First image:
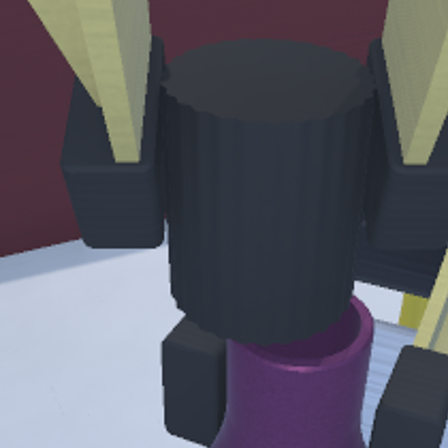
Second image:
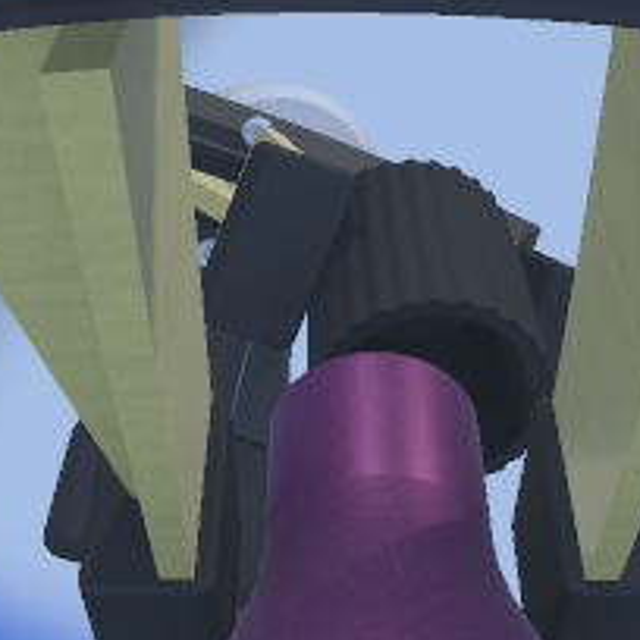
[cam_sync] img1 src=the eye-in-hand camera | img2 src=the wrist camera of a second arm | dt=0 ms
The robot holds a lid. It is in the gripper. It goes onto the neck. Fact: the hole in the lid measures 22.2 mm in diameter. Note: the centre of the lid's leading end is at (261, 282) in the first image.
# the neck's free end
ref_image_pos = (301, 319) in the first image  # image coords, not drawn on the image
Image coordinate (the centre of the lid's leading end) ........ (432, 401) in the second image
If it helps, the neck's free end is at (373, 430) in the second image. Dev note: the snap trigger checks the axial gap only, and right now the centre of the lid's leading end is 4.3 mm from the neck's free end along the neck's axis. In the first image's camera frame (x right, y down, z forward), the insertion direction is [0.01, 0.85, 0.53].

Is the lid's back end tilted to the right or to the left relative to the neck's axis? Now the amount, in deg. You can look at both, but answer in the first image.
0°
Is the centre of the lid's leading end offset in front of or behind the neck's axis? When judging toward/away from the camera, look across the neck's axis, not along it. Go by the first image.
behind
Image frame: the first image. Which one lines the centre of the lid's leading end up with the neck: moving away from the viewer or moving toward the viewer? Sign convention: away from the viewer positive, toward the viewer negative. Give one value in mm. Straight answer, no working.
-2.4
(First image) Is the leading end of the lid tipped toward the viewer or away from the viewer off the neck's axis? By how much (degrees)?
3° away
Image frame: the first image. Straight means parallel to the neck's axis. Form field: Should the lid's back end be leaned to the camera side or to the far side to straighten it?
The back end should be leaned 3° to the far side.
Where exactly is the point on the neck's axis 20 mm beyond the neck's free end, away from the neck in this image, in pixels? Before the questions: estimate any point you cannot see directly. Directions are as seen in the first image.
(309, 195)
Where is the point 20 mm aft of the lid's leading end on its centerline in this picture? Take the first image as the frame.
(266, 158)
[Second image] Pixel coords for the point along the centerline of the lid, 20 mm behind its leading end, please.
(416, 298)
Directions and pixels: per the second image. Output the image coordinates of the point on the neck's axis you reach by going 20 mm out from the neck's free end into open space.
(368, 315)
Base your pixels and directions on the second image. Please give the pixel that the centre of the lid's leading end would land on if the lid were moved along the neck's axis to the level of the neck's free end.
(435, 428)
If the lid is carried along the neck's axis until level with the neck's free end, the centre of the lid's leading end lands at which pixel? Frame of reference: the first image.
(261, 306)
